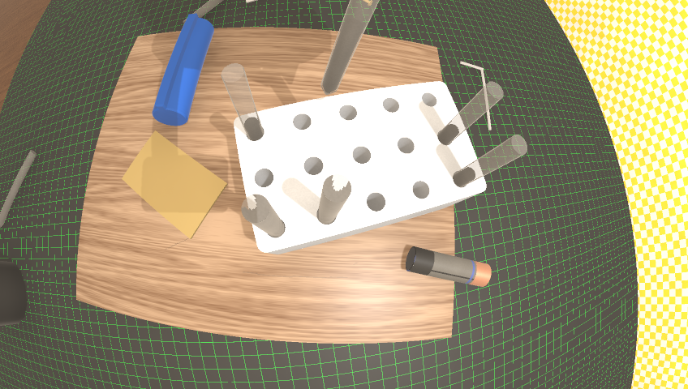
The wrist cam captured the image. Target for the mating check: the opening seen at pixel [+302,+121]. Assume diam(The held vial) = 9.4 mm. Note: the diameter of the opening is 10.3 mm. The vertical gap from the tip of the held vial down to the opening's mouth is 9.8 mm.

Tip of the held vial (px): (326, 93)
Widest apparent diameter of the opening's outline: 18 px
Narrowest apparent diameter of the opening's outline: 16 px
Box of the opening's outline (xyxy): [293, 113, 311, 129]
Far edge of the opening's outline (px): (302, 113)
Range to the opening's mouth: 16.6 cm
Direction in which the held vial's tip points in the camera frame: [-0.23, 0.16, 0.96]
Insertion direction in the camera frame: [-0.12, 0.22, 0.97]
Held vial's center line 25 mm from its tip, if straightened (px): (330, 65)
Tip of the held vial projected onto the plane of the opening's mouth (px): (325, 102)
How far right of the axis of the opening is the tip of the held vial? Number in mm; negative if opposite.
12.9
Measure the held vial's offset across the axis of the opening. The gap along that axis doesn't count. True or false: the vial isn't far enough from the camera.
False
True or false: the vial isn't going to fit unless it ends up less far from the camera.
True
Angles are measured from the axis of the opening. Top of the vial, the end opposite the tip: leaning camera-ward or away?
Camera-ward
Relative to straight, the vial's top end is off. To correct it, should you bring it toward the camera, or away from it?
away
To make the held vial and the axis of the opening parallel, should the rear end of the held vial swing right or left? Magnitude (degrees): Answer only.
7° left
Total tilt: 7°
